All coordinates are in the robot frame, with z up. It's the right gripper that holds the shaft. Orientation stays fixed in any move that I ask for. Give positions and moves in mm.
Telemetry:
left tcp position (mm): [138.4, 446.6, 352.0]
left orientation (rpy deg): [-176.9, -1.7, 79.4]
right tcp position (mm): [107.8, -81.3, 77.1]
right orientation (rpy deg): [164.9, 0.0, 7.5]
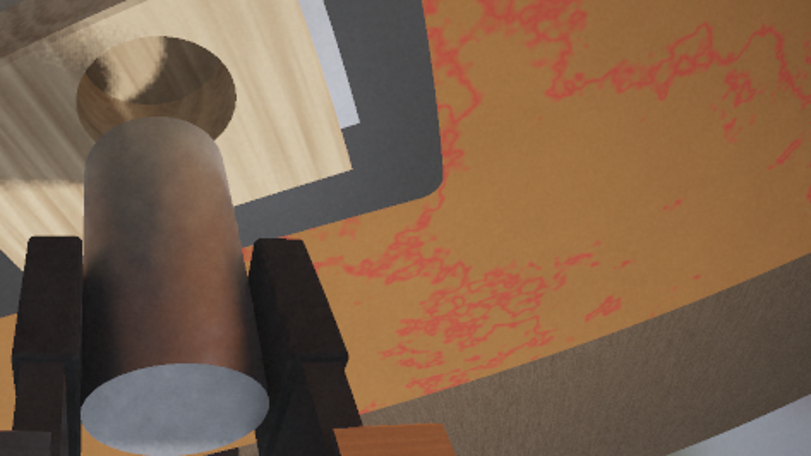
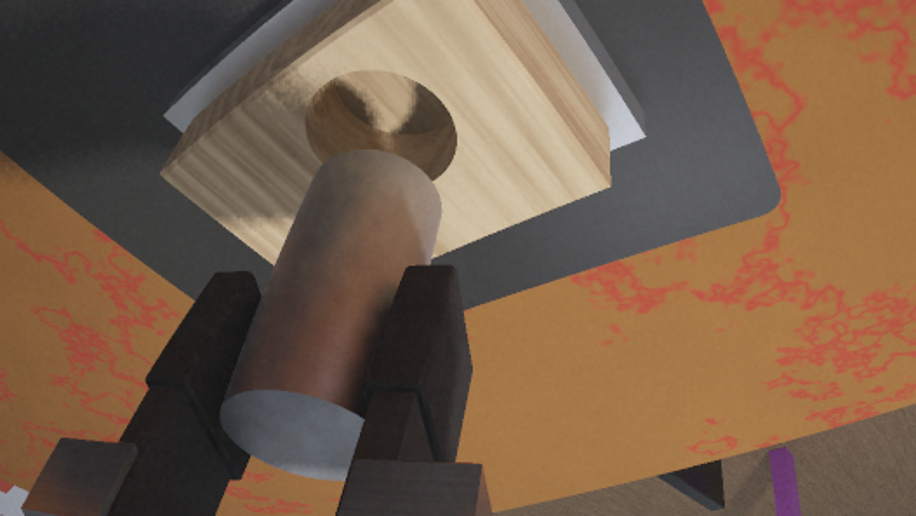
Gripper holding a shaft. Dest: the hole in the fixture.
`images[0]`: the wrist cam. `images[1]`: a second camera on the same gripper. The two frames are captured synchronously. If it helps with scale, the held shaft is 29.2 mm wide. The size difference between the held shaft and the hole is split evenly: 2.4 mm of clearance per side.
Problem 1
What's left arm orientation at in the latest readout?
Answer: [-176.9, -1.7, 79.4]
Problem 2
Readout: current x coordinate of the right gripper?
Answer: 107.8
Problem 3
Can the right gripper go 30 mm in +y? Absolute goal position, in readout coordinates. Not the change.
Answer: [107.8, -51.3, 77.1]
